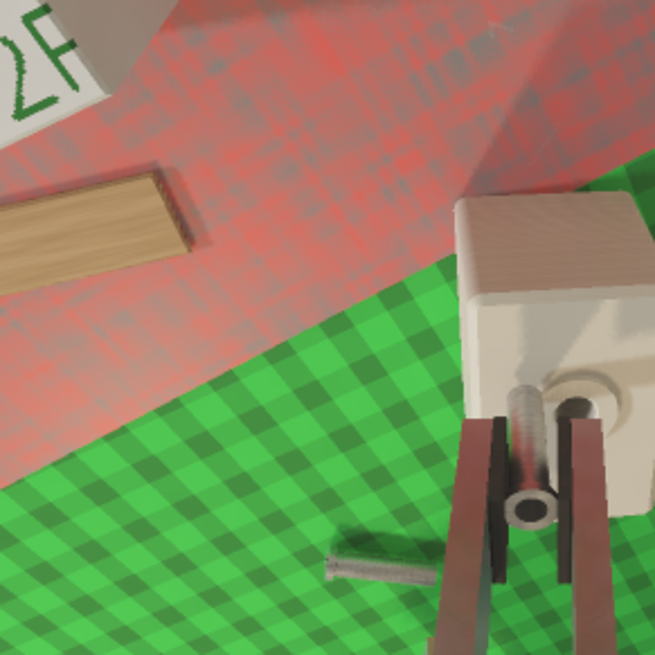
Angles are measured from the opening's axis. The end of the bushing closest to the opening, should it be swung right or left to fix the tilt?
It should be swung left.

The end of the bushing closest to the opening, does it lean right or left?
It leans right.

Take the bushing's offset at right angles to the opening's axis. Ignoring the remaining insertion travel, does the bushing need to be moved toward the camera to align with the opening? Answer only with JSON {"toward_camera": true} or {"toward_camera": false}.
{"toward_camera": false}

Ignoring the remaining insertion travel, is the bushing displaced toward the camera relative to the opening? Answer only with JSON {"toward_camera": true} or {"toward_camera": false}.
{"toward_camera": true}

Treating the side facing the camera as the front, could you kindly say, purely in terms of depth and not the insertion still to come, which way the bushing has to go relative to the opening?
Toward the back

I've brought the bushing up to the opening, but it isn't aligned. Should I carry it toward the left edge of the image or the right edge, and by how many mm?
The right edge, 9 mm

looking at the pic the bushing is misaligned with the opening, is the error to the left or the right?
to the left
